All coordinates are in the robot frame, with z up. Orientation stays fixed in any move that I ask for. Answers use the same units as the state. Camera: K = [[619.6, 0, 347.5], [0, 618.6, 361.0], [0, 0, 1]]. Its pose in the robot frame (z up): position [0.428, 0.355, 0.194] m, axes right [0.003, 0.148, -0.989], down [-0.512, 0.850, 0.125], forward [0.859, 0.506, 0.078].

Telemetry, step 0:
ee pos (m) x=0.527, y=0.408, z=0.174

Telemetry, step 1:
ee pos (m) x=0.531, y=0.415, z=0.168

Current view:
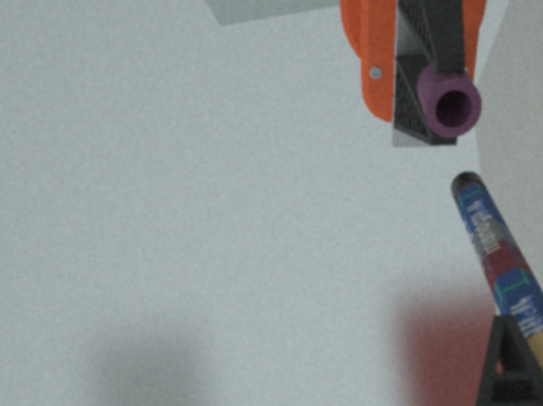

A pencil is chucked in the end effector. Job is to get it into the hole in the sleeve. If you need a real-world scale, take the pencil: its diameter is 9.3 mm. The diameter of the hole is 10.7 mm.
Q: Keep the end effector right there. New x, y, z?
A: x=0.531, y=0.415, z=0.168
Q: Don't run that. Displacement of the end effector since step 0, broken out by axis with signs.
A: x=0.004, y=0.007, z=-0.006
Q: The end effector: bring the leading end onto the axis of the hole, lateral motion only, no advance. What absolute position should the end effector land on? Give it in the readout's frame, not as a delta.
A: x=0.529, y=0.398, z=0.169
